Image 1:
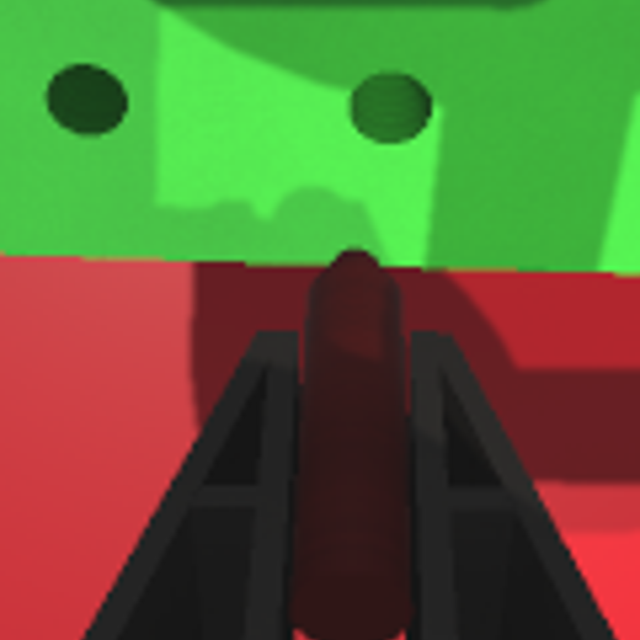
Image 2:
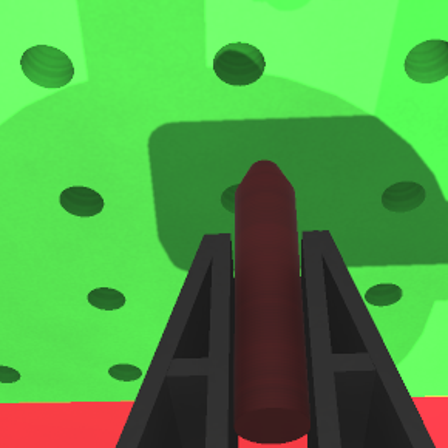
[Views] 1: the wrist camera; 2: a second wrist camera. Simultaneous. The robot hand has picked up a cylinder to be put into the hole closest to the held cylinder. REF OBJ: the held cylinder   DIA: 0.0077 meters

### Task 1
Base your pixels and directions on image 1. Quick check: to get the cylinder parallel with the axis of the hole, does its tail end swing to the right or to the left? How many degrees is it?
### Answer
0°
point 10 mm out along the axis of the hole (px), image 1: [392, 163]
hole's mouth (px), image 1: [390, 108]
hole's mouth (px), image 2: [239, 64]
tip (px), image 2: [264, 171]
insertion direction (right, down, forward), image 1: [0.03, -0.56, 0.83]
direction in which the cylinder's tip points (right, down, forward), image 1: [0.03, -0.56, 0.83]
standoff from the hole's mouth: 25 mm
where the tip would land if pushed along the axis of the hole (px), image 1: [355, 116]
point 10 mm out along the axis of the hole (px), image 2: [239, 106]
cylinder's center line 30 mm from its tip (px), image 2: [270, 366]
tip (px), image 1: [354, 267]
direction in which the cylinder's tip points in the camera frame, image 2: [-0.01, -0.77, 0.64]
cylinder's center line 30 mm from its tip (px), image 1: [352, 532]
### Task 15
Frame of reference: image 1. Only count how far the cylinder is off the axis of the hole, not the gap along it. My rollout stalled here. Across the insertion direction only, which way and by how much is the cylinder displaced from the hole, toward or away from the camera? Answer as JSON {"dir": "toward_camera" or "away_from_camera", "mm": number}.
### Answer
{"dir": "away_from_camera", "mm": 1}
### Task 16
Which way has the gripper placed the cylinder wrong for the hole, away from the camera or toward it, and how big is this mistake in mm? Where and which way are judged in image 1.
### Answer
Away from the camera, 1 mm.
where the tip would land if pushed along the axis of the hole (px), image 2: [260, 58]
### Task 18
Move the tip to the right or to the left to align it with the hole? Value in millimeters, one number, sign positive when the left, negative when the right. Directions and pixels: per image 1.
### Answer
-3
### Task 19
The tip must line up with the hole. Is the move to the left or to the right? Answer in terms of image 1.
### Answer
right
